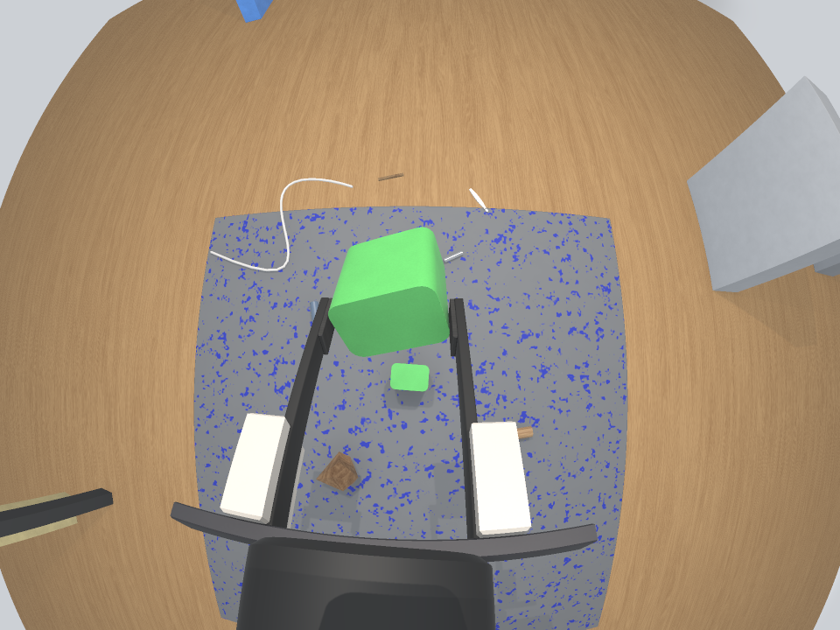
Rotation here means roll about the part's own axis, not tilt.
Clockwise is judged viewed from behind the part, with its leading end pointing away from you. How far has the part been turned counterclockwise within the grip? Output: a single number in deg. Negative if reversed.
16.9
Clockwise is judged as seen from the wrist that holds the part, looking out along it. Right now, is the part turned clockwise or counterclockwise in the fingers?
Counterclockwise
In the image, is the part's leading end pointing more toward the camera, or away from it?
Away
